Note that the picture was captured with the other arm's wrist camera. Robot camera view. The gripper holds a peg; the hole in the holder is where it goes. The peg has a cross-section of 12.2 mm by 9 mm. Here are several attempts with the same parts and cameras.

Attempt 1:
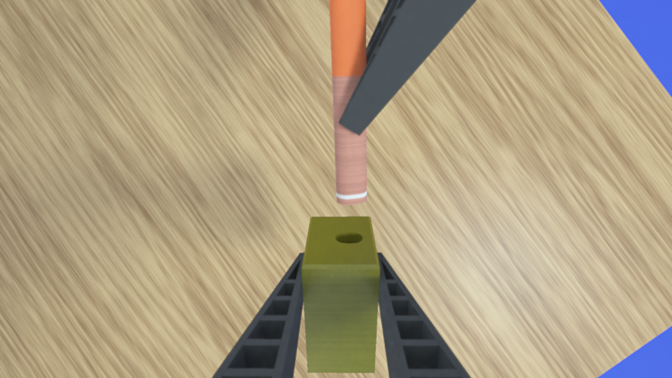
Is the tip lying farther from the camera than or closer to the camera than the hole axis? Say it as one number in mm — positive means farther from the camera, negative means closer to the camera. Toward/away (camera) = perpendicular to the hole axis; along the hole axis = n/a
-15
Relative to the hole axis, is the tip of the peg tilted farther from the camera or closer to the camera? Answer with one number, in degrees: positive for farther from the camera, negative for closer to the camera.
-3
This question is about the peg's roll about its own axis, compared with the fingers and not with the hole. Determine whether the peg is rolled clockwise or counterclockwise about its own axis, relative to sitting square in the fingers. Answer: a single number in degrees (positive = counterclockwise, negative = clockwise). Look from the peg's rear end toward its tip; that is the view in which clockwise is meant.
9

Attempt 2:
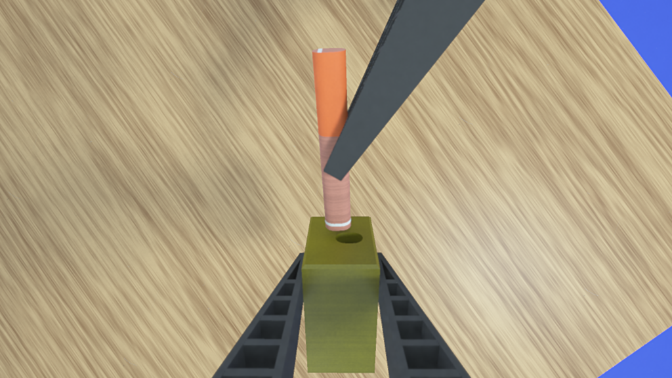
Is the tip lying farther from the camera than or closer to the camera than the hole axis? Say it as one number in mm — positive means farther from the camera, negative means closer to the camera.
5
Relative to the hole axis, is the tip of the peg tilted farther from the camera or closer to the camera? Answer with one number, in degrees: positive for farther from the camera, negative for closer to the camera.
9
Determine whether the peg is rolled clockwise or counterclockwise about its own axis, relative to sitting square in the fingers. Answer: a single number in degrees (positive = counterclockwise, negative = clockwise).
0

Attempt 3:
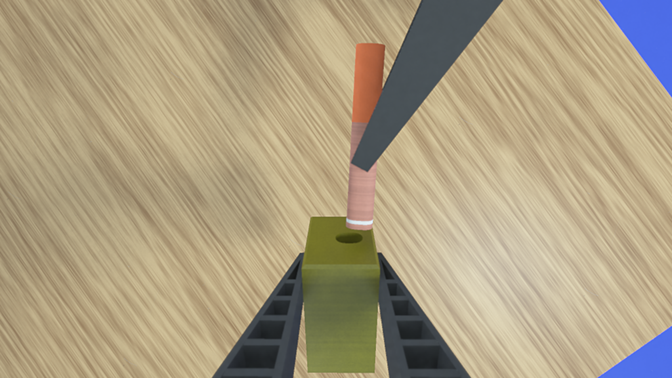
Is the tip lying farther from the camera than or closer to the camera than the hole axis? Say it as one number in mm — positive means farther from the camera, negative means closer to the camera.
0
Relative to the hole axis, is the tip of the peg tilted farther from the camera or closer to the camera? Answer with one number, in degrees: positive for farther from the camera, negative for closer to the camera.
-11
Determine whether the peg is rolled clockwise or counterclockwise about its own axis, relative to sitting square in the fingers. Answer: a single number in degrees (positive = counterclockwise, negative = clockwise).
4

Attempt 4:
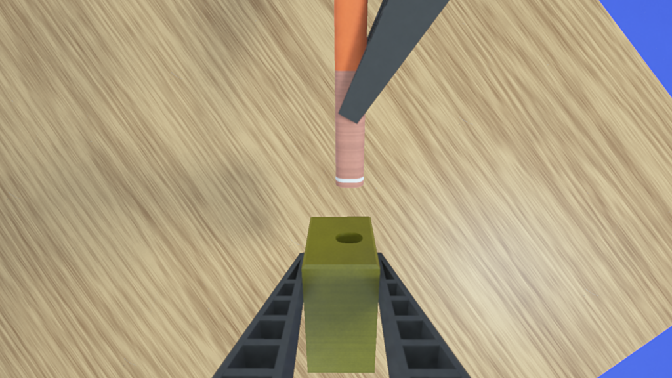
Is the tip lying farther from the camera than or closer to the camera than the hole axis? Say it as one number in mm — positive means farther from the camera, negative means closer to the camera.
0
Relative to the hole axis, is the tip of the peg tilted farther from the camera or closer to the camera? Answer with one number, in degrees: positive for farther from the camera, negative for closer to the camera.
0
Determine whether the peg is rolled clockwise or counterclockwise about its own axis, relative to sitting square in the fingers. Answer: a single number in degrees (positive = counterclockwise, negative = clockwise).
0

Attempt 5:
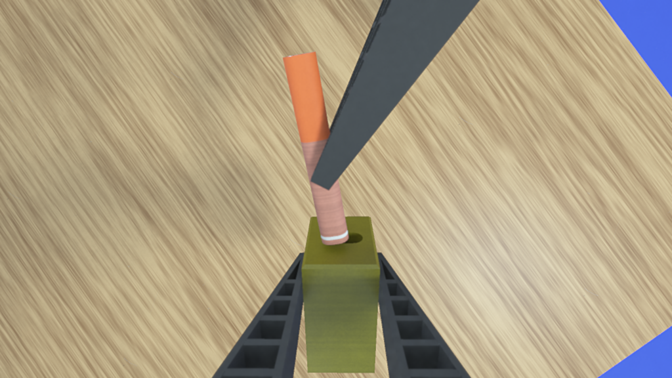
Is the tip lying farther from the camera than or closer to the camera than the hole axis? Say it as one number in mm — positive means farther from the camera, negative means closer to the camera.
-5
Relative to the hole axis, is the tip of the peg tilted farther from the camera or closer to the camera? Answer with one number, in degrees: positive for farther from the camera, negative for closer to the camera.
1
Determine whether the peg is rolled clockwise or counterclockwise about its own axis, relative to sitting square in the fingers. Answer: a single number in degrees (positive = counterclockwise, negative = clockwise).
0

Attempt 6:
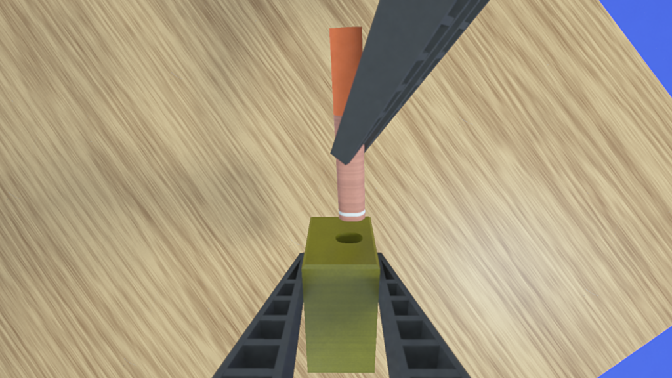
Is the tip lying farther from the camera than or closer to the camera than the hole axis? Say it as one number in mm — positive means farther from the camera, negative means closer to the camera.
1
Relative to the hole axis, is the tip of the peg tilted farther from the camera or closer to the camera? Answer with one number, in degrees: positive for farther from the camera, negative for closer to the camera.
1
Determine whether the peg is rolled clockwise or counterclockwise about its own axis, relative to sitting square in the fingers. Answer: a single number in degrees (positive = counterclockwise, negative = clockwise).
23
